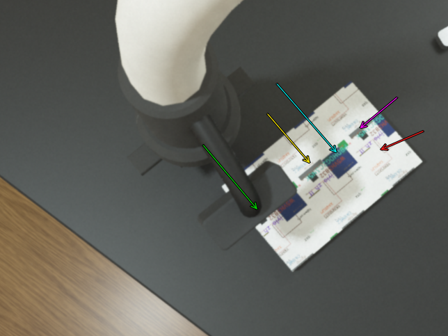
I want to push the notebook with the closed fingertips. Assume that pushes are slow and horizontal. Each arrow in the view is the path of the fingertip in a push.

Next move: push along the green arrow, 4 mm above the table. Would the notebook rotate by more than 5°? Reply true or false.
true
